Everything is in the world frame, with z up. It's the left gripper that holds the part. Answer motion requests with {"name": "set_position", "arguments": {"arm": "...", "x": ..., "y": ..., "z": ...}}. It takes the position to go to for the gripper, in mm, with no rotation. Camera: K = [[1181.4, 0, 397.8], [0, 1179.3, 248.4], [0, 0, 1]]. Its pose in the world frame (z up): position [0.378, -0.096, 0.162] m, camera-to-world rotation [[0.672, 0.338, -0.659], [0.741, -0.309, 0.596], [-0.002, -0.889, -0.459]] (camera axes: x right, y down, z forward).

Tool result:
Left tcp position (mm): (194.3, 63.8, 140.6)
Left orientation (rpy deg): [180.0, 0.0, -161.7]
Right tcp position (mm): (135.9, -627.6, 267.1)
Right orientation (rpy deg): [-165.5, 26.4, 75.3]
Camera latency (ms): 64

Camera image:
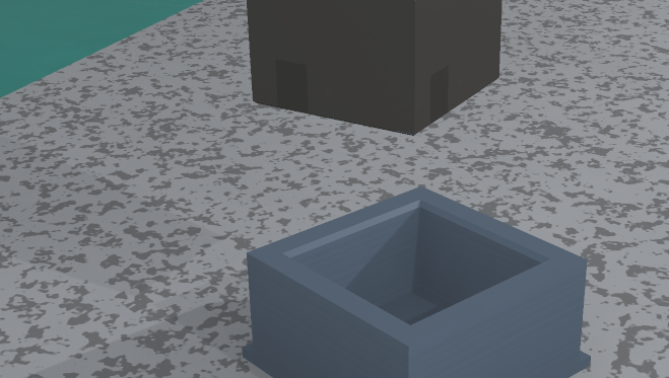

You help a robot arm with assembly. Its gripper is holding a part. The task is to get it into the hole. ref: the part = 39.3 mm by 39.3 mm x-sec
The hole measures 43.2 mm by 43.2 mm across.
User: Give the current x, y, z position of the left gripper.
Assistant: (194.3, 63.8, 140.6)

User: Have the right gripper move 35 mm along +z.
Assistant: {"name": "set_position", "arguments": {"arm": "right", "x": 135.9, "y": -627.6, "z": 302.1}}
